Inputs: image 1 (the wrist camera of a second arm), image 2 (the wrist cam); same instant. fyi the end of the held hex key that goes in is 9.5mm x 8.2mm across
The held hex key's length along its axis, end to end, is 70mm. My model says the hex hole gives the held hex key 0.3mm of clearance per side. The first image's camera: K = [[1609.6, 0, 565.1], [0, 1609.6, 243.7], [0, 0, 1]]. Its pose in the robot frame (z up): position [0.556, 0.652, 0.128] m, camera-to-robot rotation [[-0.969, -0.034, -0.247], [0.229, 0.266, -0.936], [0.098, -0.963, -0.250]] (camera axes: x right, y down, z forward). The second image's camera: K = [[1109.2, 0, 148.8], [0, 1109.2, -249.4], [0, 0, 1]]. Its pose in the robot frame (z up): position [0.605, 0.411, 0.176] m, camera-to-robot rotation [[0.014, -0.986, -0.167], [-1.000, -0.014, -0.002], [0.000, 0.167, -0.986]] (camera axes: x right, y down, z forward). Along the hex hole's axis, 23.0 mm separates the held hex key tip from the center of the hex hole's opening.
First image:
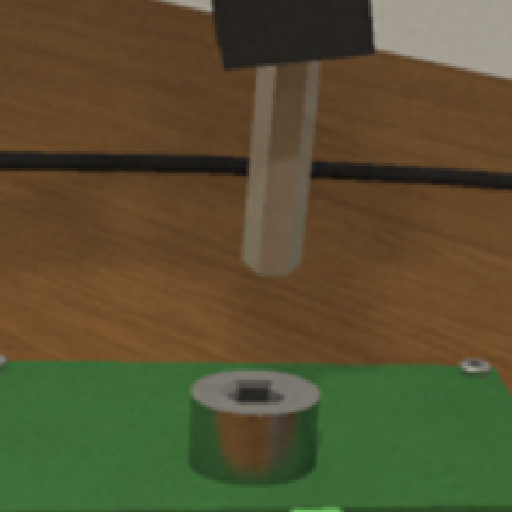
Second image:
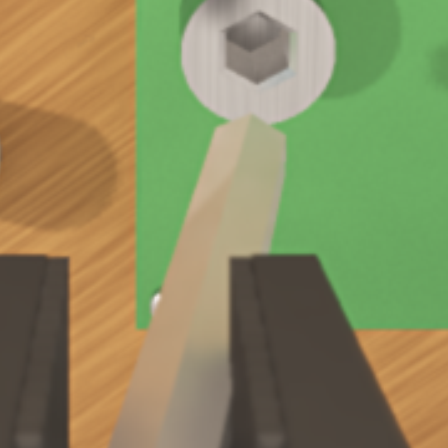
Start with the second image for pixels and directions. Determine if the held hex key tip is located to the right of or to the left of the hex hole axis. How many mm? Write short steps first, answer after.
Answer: Tip at [251, 147], hex hole at [258, 53]
Gap along the axis ≈ 23.0 mm
Pushed straight in, it lands at [236, 61]
Its miss has a component of 23.1 px to the left
Scale that way ≈ 7.26 px/mm
Offset = 23.1 / 7.26 = 3.2 mm
=> left, 3.2 mm
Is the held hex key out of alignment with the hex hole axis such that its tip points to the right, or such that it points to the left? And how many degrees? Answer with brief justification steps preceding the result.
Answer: Tip at [251, 147]
30 mm back along its center line: [206, 316]
If it were straight, that would be at [281, 319]
The difference has a component of 73.6 px to the left
At about 10.95 px/mm, that's 73.6 / 10.95 = 6.7 mm
Its tail end leans asin(6.7 / 30) = 13° that way, so its tip points to the right
=> right, 13°
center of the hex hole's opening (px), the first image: [256, 391]
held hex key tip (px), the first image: [271, 264]
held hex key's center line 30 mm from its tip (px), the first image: [286, 93]
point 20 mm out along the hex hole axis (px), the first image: [262, 277]
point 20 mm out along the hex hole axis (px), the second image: [274, 125]
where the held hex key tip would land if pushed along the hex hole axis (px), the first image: [264, 398]
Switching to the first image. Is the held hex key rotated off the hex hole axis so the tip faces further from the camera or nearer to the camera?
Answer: further
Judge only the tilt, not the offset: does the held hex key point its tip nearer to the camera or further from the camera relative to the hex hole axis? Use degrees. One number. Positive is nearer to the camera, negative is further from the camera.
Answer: -13
